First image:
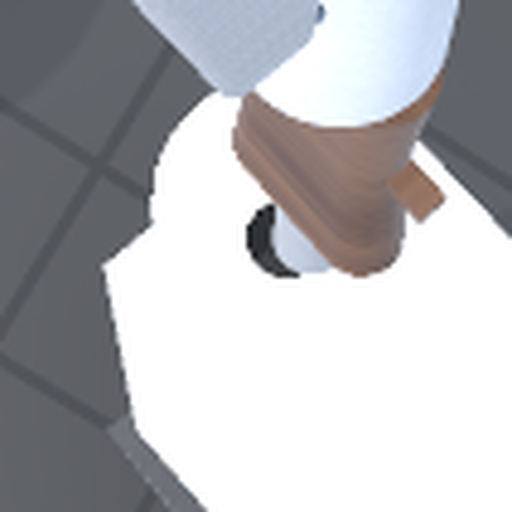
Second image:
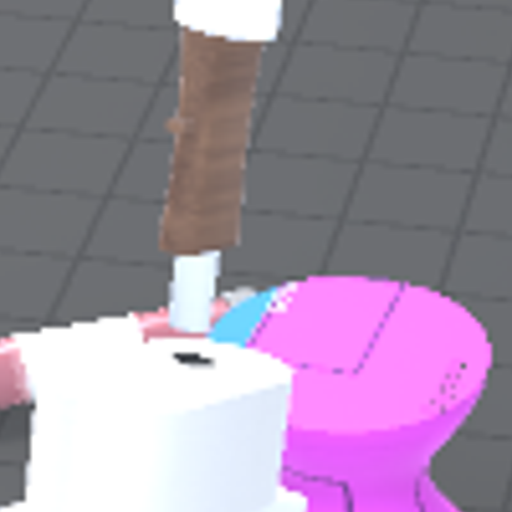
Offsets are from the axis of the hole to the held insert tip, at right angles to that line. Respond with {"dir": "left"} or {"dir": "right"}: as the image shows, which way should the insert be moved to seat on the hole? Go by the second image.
{"dir": "right"}
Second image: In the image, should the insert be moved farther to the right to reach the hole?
Yes
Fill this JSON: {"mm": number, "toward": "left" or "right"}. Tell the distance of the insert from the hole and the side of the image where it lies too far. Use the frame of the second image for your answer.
{"mm": 1, "toward": "left"}
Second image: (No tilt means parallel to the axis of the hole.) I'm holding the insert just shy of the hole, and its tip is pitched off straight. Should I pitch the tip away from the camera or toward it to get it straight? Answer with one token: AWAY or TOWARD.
TOWARD
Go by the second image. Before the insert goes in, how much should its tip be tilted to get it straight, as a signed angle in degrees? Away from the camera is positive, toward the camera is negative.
-1.8°
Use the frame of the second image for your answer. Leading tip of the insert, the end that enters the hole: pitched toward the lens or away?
Away
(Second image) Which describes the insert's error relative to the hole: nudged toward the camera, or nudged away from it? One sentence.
It's nudged toward the camera.
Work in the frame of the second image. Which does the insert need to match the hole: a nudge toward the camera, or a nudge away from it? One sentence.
It needs a nudge away from the camera.
